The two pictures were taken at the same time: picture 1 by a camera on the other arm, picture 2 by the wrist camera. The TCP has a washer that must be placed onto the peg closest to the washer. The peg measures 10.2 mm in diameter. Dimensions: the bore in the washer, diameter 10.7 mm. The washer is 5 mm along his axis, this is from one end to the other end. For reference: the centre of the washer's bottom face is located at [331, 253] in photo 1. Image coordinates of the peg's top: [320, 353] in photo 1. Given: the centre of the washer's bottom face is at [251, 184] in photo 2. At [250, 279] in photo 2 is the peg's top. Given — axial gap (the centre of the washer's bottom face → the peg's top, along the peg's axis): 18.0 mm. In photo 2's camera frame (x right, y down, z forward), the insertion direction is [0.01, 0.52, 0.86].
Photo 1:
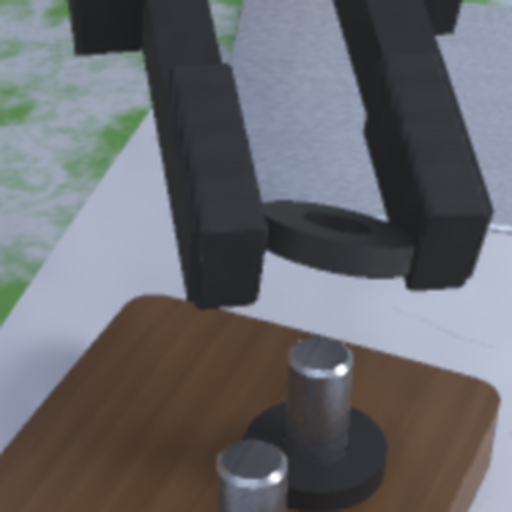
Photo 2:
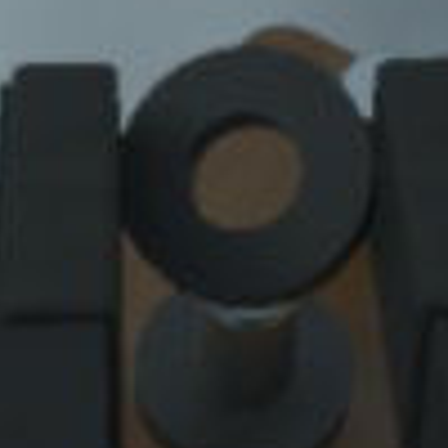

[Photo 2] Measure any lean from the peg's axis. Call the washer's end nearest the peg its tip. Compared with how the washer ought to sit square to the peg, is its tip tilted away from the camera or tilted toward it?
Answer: Away from the camera

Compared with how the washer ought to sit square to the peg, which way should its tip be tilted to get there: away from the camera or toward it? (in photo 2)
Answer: Toward it

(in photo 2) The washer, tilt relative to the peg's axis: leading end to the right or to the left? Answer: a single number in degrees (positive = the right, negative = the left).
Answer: 11.8

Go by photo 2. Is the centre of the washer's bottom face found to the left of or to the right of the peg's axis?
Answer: left

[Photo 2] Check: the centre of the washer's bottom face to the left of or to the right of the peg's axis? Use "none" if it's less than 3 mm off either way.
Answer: none

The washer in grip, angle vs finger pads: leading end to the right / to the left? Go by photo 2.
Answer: right

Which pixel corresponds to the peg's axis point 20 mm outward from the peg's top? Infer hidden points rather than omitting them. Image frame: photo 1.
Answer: [327, 244]

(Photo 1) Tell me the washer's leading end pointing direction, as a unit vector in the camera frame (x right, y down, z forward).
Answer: [-0.21, 0.86, 0.47]

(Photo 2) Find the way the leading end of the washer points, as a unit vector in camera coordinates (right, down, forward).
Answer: [0.24, 0.24, 0.94]

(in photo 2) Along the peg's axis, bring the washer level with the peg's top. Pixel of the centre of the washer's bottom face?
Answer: [244, 282]

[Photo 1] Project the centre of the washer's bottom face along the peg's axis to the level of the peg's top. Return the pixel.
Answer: [324, 351]

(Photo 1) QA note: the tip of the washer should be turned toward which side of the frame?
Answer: Right
